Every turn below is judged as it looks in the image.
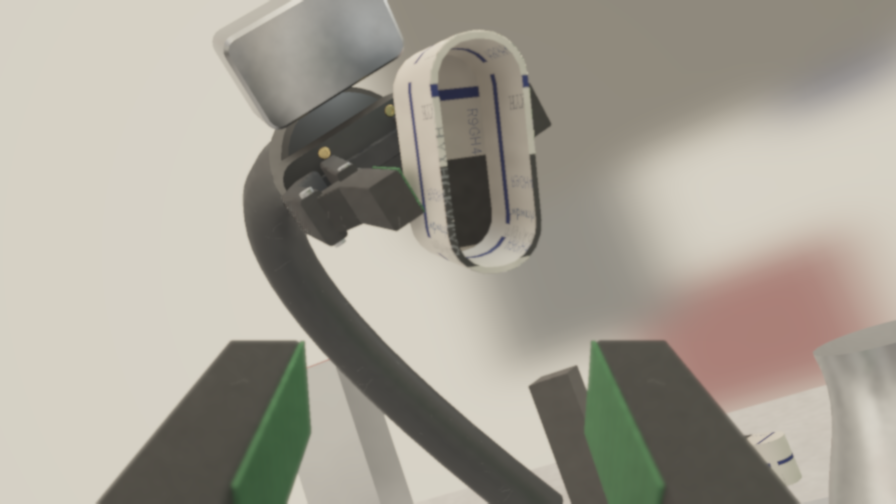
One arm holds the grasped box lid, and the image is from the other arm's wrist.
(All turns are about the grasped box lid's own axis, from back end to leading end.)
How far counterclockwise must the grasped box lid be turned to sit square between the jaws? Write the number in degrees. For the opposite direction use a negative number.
+25
